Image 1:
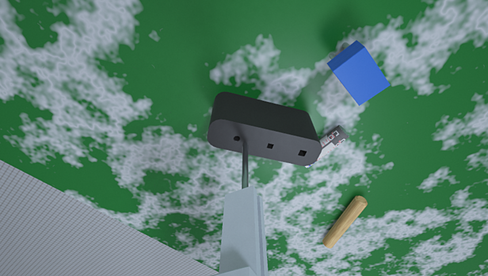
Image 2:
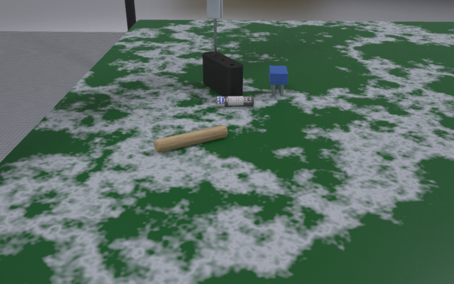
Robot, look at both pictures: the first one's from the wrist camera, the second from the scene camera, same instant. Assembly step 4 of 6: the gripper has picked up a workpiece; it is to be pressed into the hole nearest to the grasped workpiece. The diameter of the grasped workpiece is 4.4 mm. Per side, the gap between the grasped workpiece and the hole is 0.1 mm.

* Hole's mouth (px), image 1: (236, 138)
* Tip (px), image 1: (245, 142)
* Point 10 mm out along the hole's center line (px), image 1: (236, 146)
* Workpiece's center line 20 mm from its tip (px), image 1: (245, 159)
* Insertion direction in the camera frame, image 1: [0.00, -0.57, 0.82]
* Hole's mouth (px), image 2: (214, 55)
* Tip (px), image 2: (215, 56)
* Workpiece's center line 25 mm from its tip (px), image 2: (215, 39)
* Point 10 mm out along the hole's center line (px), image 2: (214, 48)
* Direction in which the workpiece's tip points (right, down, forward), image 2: [-0.01, 0.89, 0.45]
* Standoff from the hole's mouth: 0 mm
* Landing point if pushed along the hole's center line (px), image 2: (215, 56)
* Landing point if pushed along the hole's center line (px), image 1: (245, 142)
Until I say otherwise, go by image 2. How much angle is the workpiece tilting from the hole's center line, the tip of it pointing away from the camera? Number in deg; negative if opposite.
-1
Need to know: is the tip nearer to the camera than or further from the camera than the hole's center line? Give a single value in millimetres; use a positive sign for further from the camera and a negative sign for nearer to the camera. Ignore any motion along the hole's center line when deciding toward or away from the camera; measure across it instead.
-7
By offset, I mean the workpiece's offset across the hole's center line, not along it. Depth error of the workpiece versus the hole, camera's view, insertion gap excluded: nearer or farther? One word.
nearer
